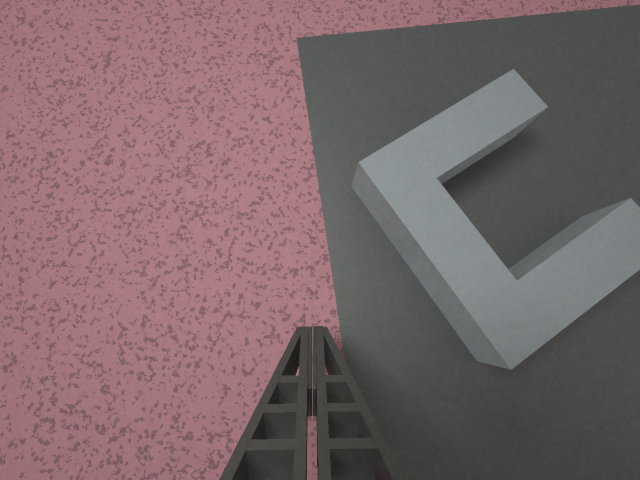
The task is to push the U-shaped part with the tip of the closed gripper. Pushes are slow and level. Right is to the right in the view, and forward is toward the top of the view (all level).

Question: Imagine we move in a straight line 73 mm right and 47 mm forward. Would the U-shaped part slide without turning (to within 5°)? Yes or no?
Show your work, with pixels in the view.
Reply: The push goes from (312, 339) to (472, 230).
In the view, it goes mostly right.
The center of mass is at (483, 220).
The push's line passes through the center of mass.
Pushing right, through the center of mass, slides it with almost no turn.
Answer: Yes
